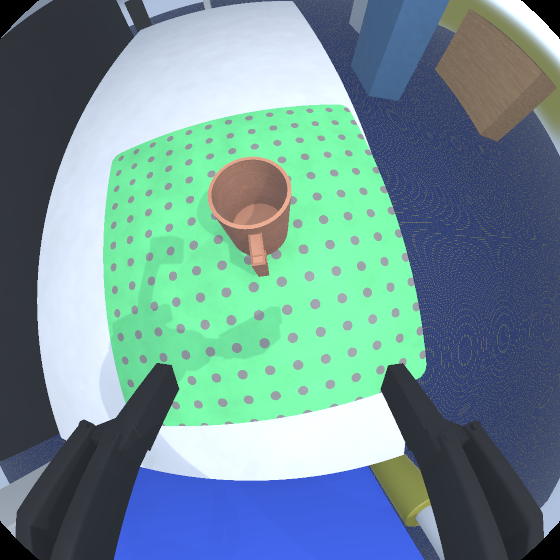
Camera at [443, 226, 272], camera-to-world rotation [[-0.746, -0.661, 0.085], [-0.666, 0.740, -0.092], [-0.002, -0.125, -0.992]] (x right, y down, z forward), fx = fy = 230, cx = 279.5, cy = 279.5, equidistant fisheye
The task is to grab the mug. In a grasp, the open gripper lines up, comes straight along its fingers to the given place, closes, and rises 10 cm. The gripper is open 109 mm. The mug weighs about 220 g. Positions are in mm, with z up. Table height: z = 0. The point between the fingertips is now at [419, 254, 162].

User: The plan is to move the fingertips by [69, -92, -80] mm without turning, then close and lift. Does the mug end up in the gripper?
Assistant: No
